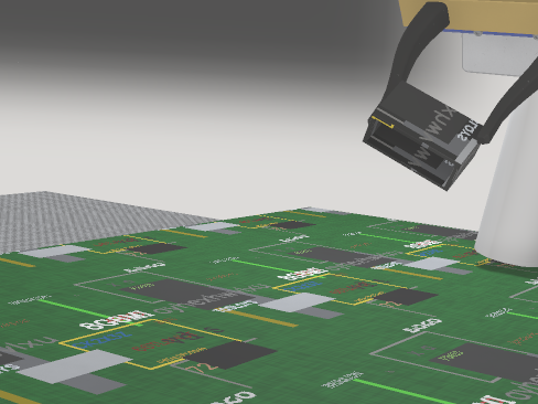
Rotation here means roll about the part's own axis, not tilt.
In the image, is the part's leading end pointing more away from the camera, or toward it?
Toward

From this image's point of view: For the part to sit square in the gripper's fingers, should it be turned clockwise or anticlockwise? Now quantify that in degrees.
Anticlockwise, 26°
